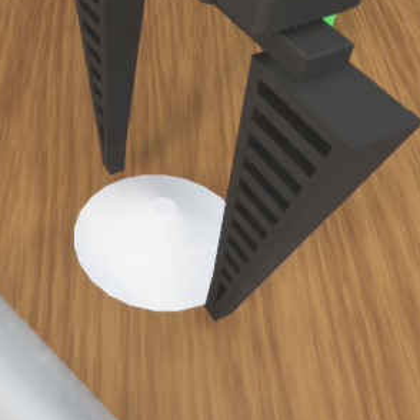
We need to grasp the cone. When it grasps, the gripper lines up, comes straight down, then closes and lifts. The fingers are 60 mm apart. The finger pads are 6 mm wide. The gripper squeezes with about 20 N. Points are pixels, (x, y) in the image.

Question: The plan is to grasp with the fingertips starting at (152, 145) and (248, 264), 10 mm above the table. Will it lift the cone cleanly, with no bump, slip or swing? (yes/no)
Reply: no
